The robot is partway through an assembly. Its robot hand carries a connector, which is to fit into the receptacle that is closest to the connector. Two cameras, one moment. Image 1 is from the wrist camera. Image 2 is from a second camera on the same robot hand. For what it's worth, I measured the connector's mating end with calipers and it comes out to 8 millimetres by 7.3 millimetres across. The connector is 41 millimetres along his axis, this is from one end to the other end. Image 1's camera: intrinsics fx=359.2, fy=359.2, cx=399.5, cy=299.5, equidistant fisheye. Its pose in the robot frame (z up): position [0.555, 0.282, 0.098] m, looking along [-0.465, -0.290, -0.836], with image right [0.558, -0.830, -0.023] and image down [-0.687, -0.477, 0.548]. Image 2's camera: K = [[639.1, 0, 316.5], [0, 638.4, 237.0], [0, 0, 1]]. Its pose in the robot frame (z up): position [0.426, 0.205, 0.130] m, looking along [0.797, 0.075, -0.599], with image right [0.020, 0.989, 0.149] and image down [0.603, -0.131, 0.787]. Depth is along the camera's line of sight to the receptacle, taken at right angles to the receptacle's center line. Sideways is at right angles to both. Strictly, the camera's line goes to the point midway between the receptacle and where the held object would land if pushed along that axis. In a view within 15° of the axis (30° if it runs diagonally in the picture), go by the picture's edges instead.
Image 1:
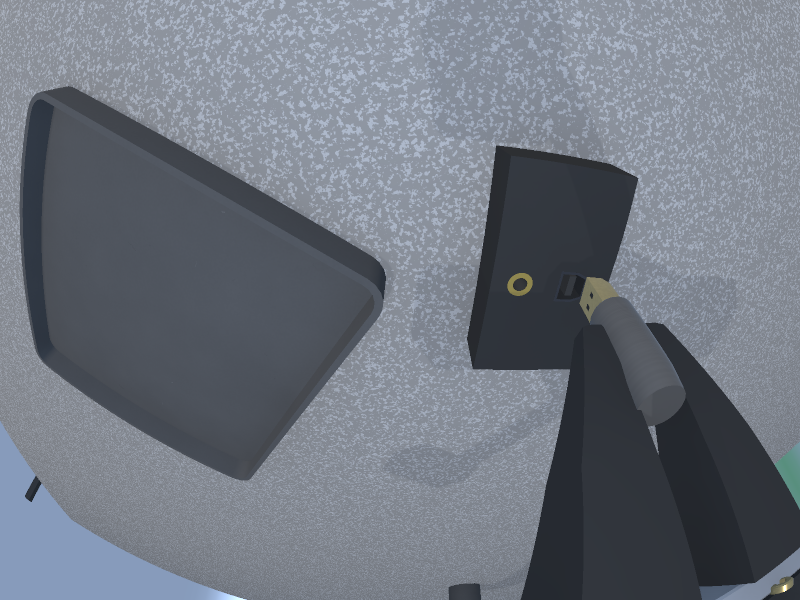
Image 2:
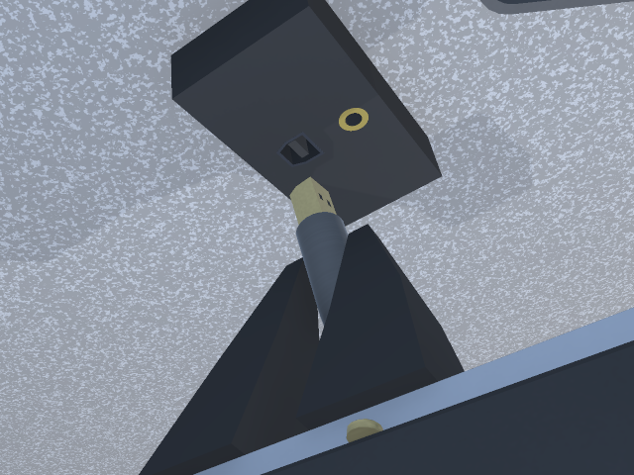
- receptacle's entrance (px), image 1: (571, 287)
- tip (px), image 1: (595, 291)
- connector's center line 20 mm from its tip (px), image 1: (623, 336)
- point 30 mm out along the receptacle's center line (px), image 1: (615, 357)
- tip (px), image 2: (307, 191)
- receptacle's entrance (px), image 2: (298, 151)
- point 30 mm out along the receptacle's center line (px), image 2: (316, 246)
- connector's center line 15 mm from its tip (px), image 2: (322, 236)
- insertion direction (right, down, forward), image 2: [-0.15, -0.79, 0.60]
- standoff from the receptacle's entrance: 9.2 mm
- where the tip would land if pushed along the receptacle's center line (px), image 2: (302, 165)
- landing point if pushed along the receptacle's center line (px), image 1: (581, 273)
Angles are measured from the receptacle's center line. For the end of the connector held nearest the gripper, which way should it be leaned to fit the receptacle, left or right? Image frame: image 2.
left
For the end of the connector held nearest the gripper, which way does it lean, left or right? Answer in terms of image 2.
right
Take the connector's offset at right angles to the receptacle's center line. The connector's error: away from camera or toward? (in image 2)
Away from the camera.
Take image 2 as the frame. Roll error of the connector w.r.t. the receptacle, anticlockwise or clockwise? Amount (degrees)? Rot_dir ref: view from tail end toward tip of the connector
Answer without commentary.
2 degrees anticlockwise
